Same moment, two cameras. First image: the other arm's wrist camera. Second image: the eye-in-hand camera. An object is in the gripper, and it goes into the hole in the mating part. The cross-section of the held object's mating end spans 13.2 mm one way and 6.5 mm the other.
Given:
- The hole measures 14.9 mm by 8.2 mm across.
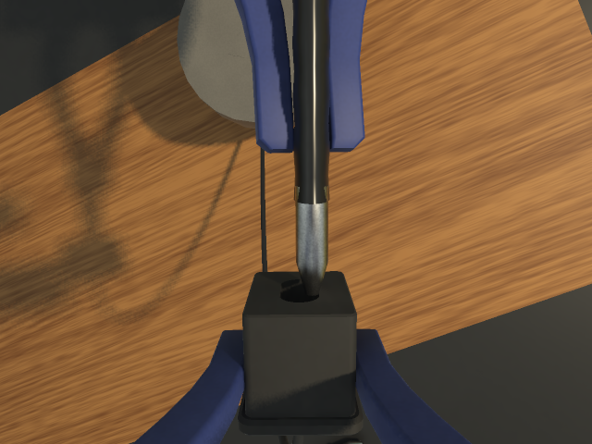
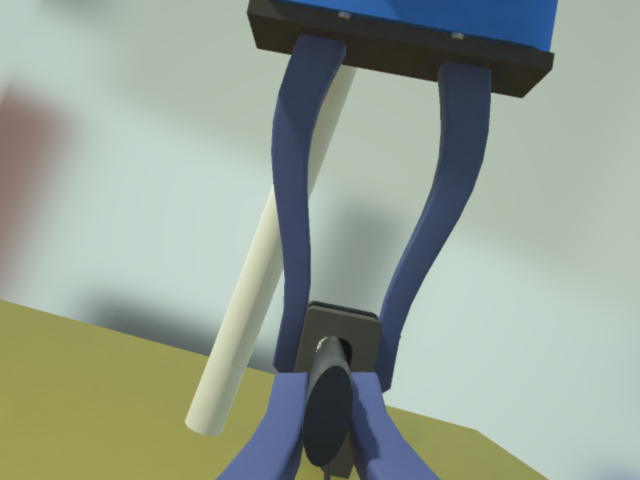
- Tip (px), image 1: (312, 291)
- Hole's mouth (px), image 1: (299, 290)
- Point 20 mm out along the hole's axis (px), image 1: (298, 196)
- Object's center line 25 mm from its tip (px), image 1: (311, 171)
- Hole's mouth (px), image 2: (335, 364)
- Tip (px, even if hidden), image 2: (326, 358)
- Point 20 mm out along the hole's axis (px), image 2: (337, 377)
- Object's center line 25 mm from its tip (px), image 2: (326, 373)
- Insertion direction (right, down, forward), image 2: [0.01, 0.11, 0.99]
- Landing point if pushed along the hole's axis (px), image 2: (326, 358)
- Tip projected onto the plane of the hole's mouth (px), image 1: (312, 291)
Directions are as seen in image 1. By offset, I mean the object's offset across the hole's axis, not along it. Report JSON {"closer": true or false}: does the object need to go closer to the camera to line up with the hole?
{"closer": false}
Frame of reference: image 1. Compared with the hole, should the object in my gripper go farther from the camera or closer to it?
It should go farther from the camera.
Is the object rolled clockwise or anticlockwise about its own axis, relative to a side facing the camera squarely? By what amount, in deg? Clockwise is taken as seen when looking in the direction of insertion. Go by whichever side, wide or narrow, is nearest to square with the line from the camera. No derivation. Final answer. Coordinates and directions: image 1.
0°
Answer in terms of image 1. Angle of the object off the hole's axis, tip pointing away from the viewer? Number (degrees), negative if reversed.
0
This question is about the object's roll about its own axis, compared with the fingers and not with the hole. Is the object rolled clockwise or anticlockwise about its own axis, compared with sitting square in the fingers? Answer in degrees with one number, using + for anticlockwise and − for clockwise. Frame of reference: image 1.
-13
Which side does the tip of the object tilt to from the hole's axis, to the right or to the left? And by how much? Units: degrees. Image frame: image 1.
0°
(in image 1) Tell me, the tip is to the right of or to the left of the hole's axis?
Right
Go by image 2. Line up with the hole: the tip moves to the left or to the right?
Right
